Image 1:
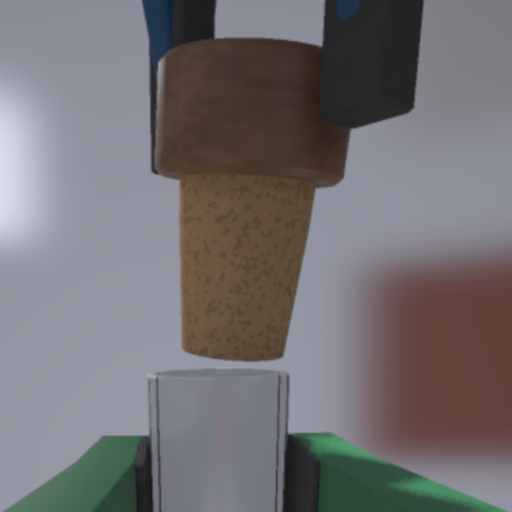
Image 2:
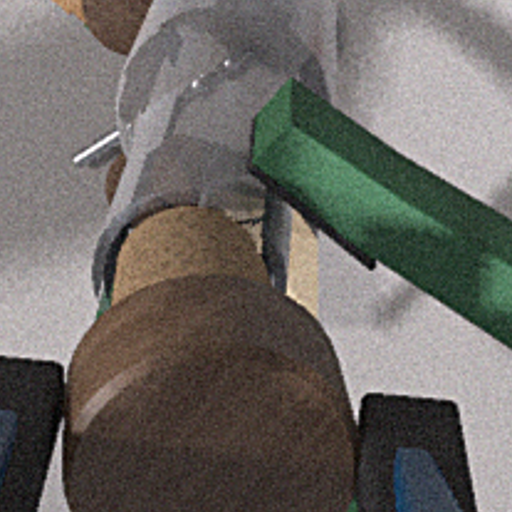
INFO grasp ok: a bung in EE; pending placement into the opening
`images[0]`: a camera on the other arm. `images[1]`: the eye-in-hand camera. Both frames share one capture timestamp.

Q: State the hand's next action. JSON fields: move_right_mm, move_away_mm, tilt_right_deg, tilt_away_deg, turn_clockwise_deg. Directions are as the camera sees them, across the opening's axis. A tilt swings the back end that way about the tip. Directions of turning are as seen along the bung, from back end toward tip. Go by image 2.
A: {"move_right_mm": 0.2, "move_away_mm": 3.3, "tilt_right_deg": -9, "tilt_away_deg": 0, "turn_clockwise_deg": 0}
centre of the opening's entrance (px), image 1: (217, 372)
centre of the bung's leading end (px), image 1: (232, 351)
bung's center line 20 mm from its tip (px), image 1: (243, 230)
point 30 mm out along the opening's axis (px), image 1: (217, 188)
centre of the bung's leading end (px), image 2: (189, 272)
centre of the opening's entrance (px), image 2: (189, 282)
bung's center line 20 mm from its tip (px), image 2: (200, 355)
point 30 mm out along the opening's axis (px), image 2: (162, 403)
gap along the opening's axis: 3.6 mm
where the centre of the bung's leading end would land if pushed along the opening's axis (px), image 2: (192, 259)
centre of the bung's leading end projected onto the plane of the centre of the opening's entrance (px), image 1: (232, 371)

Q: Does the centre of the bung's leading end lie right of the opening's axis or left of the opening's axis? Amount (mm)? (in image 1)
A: 2.6 mm right

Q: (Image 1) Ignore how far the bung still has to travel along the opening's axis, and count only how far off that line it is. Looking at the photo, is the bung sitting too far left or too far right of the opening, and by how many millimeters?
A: Too far right, 2.6 mm
